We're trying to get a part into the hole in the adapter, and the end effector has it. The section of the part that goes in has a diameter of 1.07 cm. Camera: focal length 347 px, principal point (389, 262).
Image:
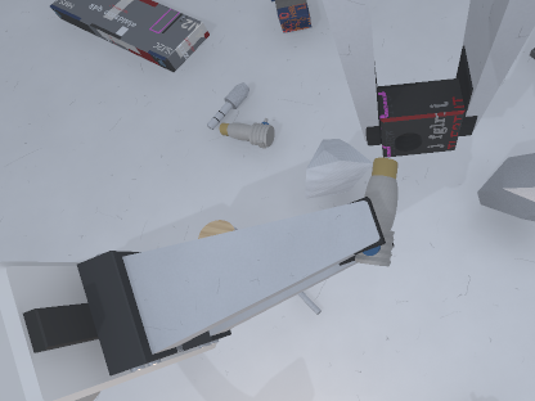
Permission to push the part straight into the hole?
No. Tilt the part's back end 15° right and 17° closer to the camera, pivoting on its tip. Shift the part 10 mm right and 8 mm closer to the camera. Then push it straight in.
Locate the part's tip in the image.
(386, 161)
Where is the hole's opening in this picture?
(408, 142)
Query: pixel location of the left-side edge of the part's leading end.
(374, 160)
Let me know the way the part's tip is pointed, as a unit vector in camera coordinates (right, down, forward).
[0.13, -0.99, -0.01]
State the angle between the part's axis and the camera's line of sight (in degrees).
75
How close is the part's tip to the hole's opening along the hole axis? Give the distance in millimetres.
2 mm
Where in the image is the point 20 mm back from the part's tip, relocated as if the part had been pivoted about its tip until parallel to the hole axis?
(390, 203)
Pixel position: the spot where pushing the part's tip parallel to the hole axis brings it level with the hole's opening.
(385, 157)
